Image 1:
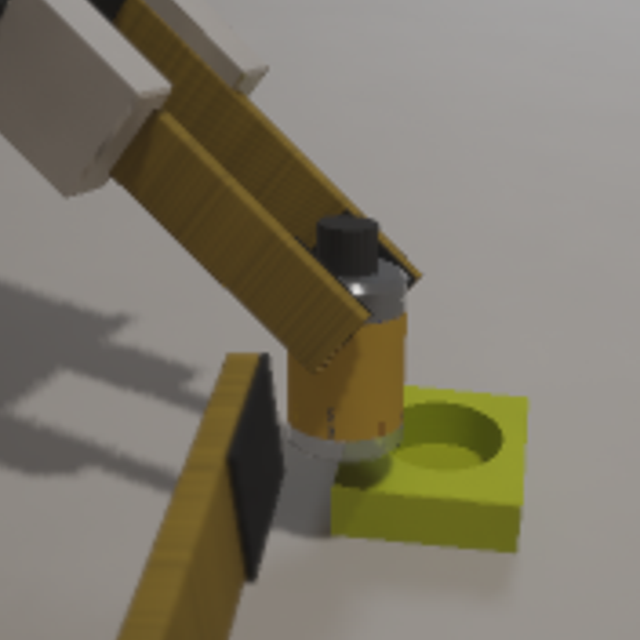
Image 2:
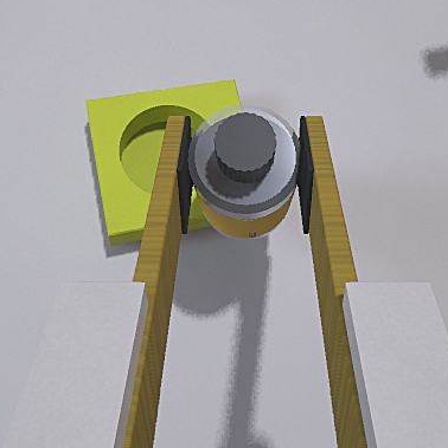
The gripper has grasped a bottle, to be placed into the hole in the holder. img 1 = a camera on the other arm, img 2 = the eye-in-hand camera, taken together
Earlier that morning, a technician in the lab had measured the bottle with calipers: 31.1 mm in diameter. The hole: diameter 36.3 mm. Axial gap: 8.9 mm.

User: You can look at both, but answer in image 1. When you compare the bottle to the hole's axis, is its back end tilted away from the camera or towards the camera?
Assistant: away
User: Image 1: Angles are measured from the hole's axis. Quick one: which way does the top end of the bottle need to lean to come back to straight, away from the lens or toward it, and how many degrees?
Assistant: Toward the lens, 9°
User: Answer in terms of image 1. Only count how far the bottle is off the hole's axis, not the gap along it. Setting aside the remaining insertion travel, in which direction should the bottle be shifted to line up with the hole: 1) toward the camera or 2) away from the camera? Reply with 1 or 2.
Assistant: 2
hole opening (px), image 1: (441, 434)
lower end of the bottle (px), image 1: (345, 441)
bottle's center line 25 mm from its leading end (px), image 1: (346, 356)
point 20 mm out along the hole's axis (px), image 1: (445, 376)
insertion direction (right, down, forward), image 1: [-0.08, 0.83, 0.56]
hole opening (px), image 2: (169, 149)
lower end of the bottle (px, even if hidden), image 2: (245, 197)
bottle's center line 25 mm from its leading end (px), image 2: (245, 178)
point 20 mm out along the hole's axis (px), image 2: (171, 128)
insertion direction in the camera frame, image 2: [-0.15, 0.33, 0.93]
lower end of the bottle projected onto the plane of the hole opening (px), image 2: (241, 203)
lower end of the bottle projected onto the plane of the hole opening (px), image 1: (345, 468)
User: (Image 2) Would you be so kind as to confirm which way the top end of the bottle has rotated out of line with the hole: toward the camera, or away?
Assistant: Toward
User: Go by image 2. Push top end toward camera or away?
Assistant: away
